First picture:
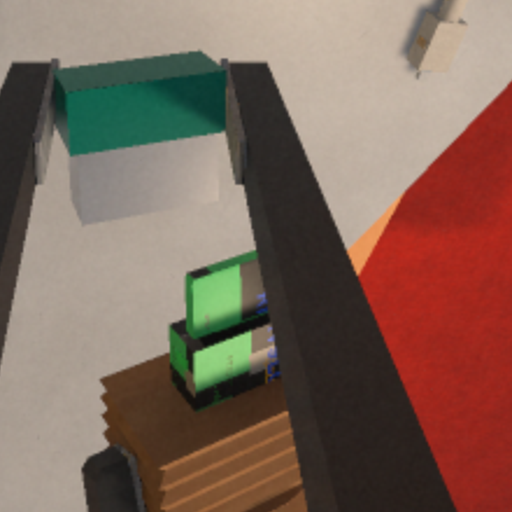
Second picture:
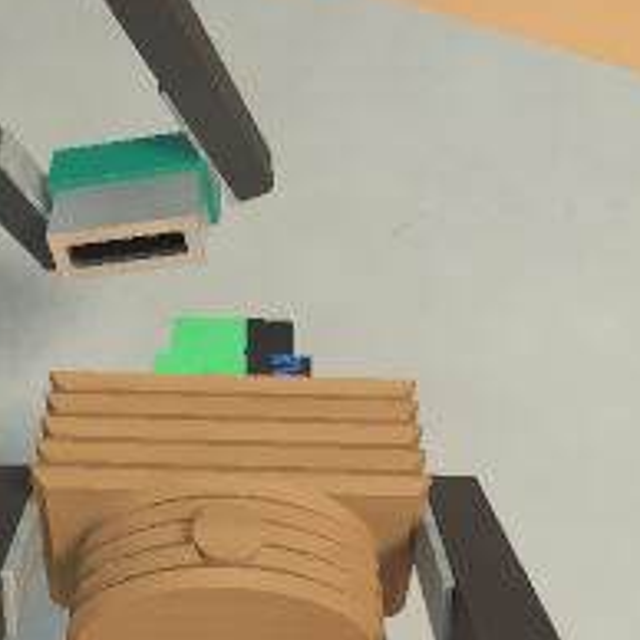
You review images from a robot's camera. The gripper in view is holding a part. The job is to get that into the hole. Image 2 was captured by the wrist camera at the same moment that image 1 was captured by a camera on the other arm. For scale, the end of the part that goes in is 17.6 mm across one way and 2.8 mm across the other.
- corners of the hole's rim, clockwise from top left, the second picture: (70, 249), (179, 234), (183, 250), (75, 264)
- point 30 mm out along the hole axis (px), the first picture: (151, 351)
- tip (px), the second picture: (233, 325)
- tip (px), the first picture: (228, 263)

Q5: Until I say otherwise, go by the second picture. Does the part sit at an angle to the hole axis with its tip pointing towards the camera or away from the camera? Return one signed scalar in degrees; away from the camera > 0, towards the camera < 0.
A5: 0
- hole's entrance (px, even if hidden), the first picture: (144, 200)
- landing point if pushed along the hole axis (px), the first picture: (225, 176)
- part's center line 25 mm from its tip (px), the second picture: (230, 446)
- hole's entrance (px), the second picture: (127, 249)
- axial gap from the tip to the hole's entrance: 17.9 mm
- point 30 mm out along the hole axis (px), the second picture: (108, 374)
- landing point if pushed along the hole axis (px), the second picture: (235, 254)
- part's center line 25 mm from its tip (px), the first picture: (230, 378)

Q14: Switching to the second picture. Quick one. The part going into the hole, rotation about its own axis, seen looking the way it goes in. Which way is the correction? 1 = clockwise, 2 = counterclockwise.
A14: 2

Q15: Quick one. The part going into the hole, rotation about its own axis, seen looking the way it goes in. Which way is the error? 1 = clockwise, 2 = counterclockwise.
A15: 1

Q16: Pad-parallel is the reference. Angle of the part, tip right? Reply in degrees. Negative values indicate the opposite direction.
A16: 0

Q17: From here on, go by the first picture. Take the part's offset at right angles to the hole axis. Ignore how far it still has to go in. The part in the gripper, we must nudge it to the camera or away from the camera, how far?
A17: To the camera, 8.8 mm.
